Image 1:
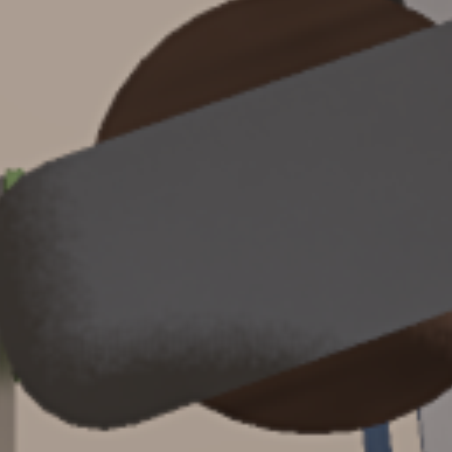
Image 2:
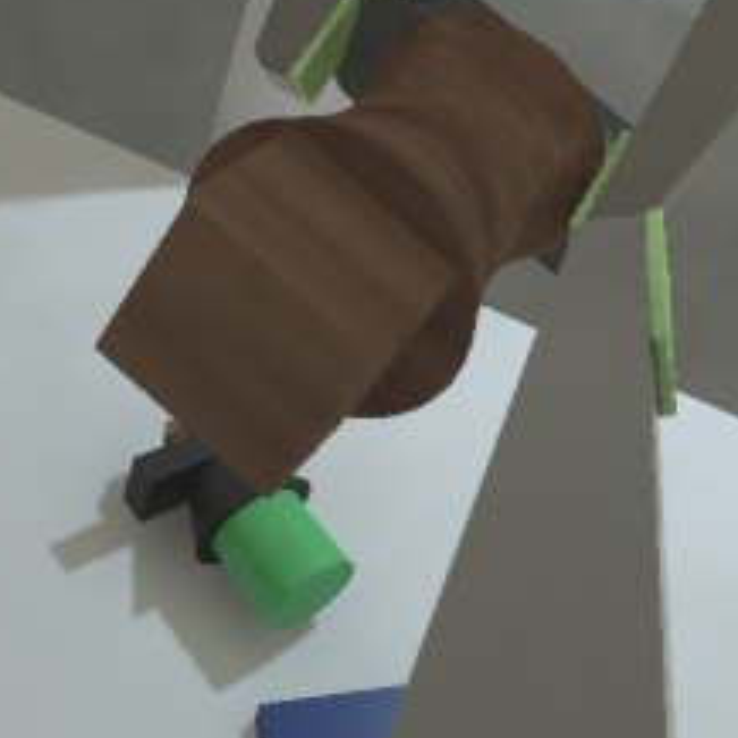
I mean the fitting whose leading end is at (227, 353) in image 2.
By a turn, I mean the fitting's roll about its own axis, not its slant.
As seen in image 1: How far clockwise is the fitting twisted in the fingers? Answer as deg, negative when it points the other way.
-15
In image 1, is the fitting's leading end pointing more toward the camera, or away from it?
away
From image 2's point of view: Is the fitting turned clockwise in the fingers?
yes
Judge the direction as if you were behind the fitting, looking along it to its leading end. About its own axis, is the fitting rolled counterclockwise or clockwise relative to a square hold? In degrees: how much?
counterclockwise, 15°
